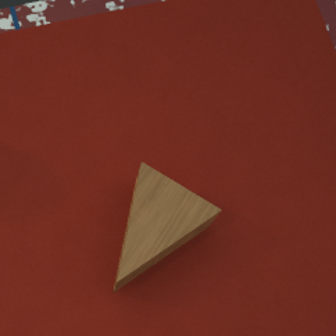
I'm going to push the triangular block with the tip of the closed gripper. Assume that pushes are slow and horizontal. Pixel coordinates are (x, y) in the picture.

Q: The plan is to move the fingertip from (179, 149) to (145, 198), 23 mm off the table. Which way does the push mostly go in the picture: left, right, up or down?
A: down

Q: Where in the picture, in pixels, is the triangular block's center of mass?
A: (156, 225)

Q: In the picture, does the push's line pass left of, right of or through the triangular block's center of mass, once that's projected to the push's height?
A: Left of it

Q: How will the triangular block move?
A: It slides, and turns counterclockwise by about 30° (seen from above).
